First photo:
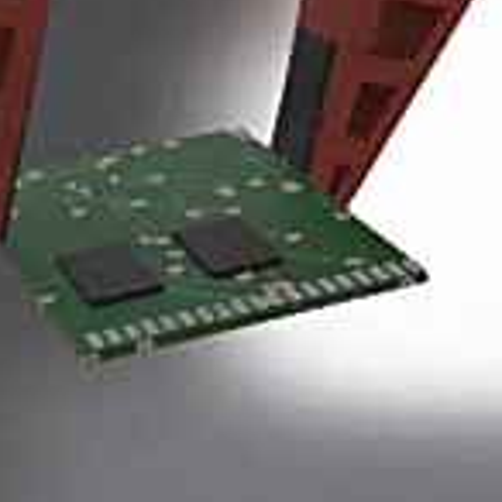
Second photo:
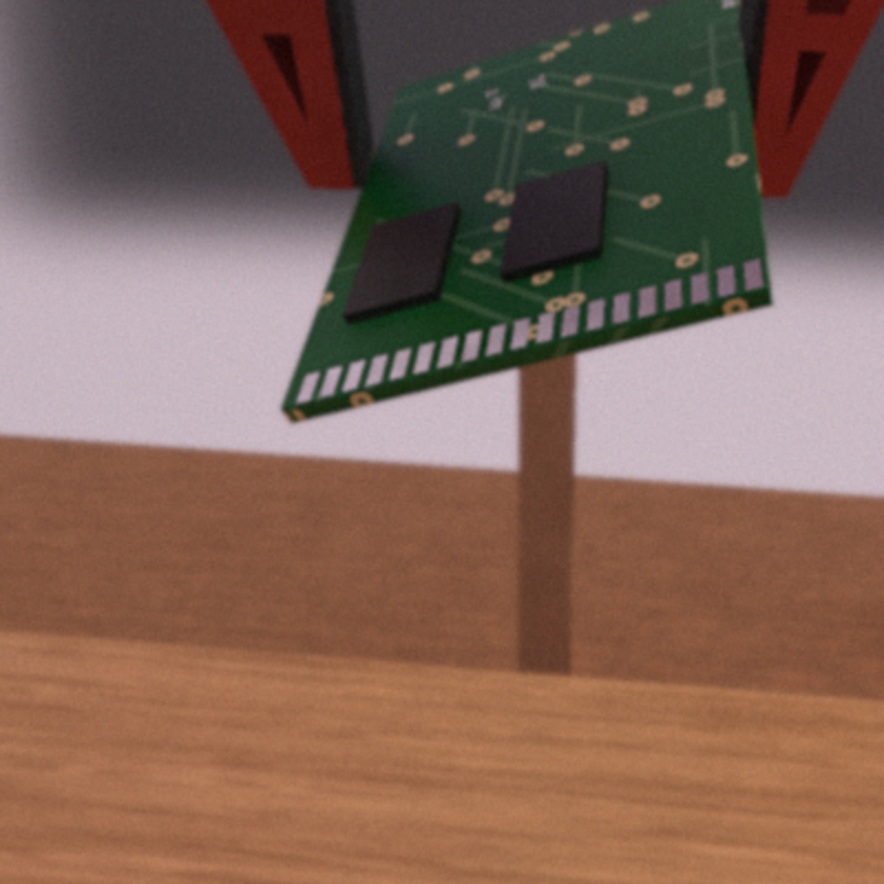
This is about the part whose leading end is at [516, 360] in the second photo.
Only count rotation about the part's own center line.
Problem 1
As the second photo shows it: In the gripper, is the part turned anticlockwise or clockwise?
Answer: Anticlockwise
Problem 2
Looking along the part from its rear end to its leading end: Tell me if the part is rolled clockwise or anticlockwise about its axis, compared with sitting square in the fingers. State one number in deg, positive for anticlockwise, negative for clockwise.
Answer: -20
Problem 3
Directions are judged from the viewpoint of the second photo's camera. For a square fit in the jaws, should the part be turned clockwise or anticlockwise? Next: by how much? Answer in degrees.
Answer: Clockwise, 20°
